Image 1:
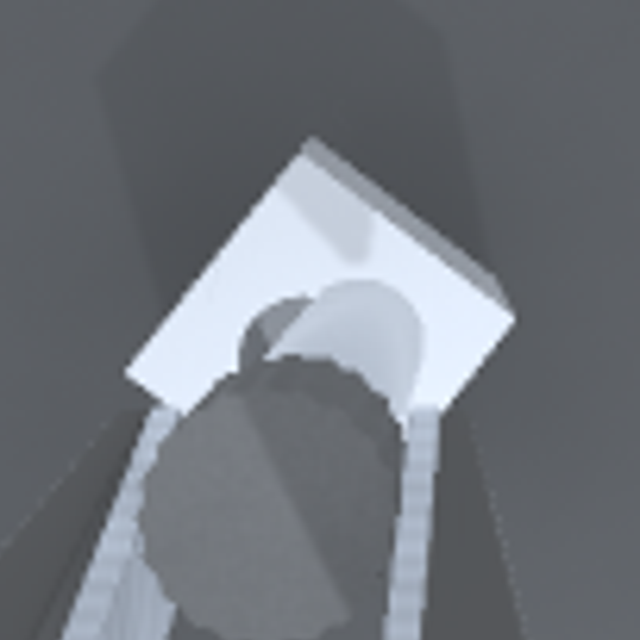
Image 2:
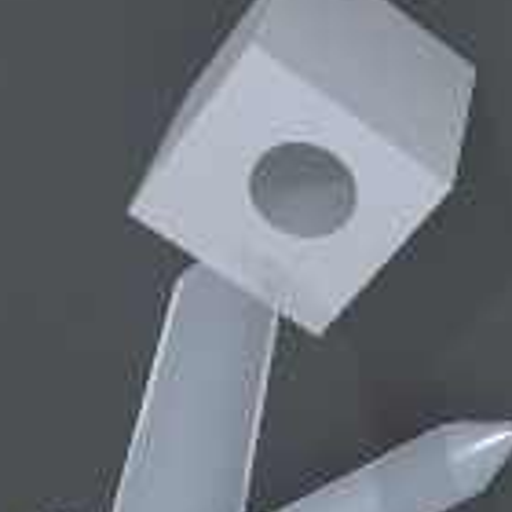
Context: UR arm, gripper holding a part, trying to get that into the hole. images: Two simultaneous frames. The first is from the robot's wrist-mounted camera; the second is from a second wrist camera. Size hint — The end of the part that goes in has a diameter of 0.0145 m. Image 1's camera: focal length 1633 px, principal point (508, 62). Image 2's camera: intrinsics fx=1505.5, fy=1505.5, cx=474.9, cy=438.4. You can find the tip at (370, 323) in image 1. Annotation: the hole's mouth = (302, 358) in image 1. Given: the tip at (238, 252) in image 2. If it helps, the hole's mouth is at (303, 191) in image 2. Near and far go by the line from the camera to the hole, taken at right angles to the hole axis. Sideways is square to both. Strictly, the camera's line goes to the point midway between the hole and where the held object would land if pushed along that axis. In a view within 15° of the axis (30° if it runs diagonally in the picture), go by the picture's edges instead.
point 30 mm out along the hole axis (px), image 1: (290, 413)
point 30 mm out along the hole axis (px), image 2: (262, 308)
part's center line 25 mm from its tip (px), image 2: (214, 357)
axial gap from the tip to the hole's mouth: 0.0081 m
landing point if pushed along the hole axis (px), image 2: (249, 222)
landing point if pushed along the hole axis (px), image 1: (370, 312)

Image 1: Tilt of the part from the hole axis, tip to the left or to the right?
right

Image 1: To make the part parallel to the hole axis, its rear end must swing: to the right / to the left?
right

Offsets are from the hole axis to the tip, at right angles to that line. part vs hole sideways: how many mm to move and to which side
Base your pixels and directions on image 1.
8.5 mm, left

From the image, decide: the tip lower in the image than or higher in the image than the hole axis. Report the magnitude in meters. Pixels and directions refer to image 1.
0.0057 m higher
